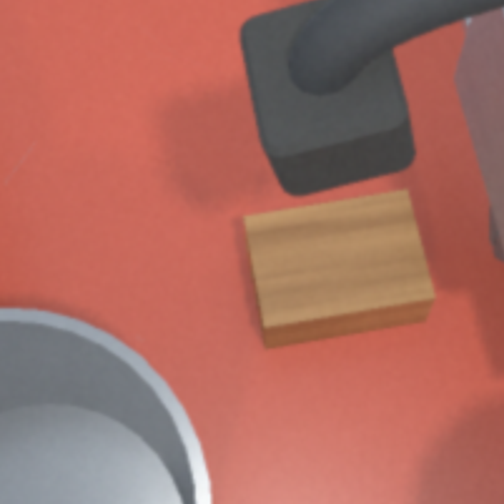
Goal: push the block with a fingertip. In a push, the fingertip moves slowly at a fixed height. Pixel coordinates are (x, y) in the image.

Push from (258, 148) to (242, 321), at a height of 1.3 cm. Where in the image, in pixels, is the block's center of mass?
(335, 269)

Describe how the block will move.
It slides, and turns counterclockwise by about 50° (seen from above).
